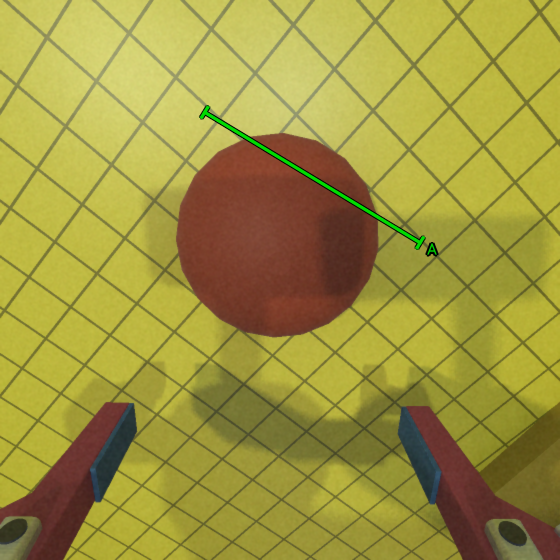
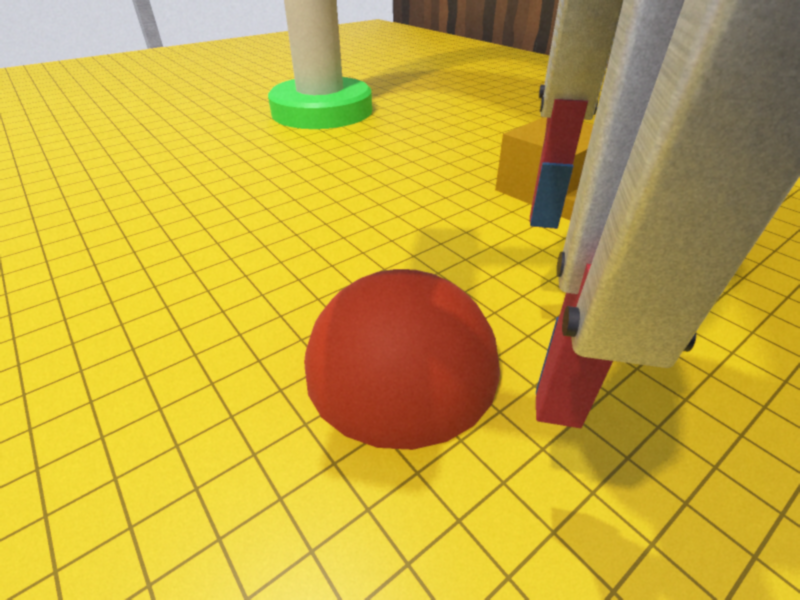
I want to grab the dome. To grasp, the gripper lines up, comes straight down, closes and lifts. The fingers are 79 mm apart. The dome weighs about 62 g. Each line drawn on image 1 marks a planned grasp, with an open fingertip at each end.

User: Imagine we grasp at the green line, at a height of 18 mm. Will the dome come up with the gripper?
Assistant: No.
